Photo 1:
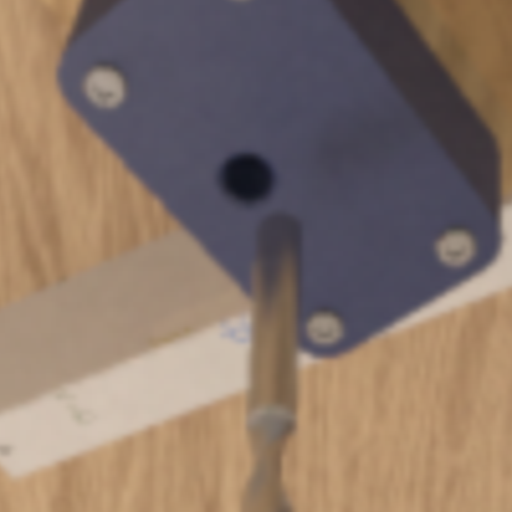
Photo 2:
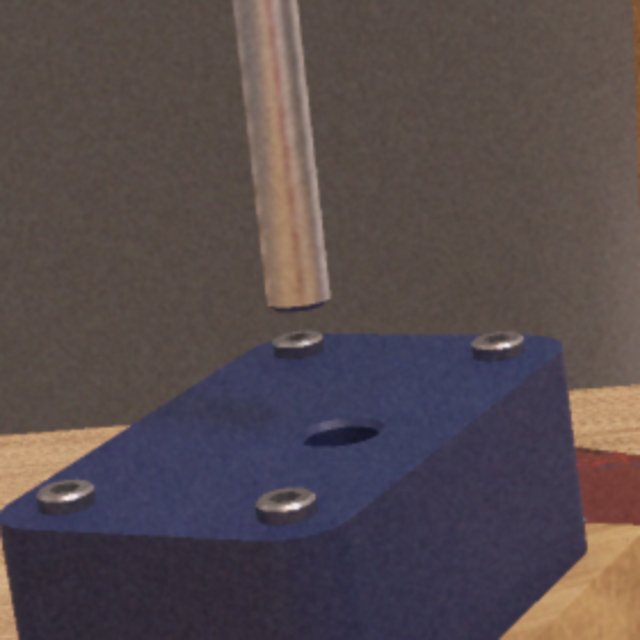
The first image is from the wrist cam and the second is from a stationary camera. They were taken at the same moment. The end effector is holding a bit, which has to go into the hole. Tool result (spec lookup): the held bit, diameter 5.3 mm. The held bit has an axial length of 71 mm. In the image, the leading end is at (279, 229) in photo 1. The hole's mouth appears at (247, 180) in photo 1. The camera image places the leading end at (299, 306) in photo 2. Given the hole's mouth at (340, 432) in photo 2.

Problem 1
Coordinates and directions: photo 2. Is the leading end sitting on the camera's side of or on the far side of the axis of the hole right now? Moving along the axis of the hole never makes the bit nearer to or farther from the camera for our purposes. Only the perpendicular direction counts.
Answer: Far side

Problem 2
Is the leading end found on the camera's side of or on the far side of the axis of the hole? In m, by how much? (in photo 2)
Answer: Far side, 0.0043 m

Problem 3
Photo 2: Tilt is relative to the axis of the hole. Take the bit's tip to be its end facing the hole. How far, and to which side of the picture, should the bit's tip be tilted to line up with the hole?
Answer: 1.7° to the right

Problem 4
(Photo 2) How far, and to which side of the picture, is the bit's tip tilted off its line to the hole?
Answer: 1.7° to the left

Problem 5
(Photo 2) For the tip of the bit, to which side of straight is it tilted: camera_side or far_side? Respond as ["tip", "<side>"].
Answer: ["tip", "camera_side"]

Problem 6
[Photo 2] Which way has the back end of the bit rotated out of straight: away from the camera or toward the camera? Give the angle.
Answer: Away from the camera, 3.9°
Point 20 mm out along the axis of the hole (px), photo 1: (230, 282)
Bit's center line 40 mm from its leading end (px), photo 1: (268, 487)
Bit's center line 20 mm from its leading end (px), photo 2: (272, 68)
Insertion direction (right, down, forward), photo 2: [0.15, 0.96, 0.22]
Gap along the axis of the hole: 0.0100 m
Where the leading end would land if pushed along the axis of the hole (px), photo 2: (315, 420)
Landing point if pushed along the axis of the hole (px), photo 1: (286, 180)

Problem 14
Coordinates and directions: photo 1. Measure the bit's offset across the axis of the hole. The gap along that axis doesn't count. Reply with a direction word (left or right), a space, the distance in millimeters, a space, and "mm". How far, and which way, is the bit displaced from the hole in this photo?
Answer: right 4.6 mm

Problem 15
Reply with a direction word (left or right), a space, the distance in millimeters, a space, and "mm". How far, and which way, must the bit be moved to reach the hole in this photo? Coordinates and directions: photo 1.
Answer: left 4.6 mm
